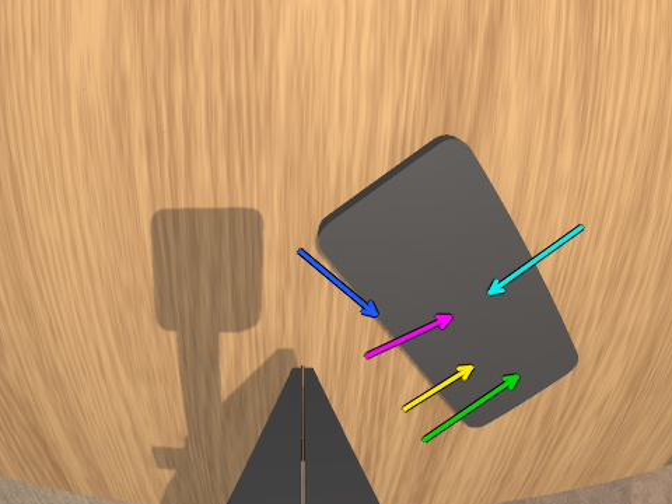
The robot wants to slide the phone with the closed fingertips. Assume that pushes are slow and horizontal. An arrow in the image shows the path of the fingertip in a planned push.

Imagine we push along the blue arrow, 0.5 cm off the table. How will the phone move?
It slides along with almost no turn.
